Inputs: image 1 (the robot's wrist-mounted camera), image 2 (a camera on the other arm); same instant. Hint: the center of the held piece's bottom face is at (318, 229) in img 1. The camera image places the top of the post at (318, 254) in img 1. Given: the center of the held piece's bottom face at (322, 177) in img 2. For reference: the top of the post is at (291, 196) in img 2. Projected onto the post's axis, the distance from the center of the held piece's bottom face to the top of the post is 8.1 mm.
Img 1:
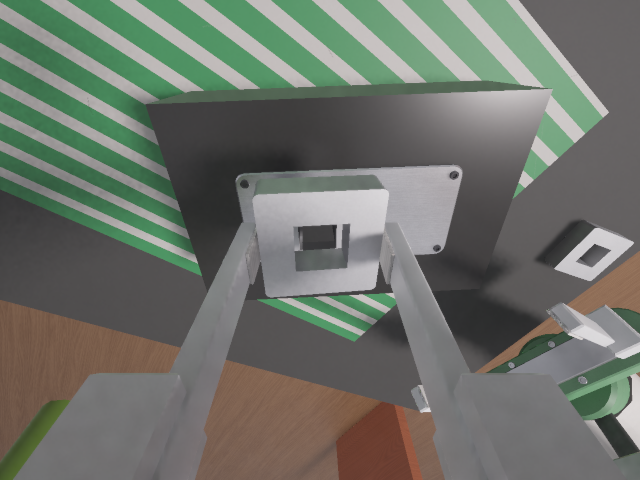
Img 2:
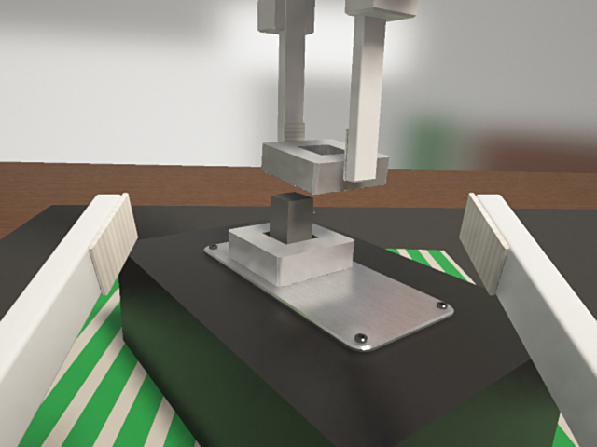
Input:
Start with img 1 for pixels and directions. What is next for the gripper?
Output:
Swing the held piece's back end 4° left, pivoting on its leading end. Shift the held piece 19.3 mm away from the camera. Then push it straight on.
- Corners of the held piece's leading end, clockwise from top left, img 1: (255, 178), (378, 174), (367, 268), (267, 275)
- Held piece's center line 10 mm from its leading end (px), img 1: (320, 242)
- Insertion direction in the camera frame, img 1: [-0.04, -0.54, 0.84]
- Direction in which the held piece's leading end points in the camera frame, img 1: [-0.11, -0.55, 0.83]
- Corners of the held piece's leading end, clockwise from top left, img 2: (259, 170), (328, 163), (387, 184), (313, 194)
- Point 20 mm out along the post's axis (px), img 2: (293, 156)
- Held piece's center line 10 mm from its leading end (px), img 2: (324, 158)
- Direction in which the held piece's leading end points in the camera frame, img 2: [-0.08, 0.93, 0.35]
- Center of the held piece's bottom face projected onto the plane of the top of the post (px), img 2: (321, 192)
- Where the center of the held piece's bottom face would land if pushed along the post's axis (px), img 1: (317, 220)
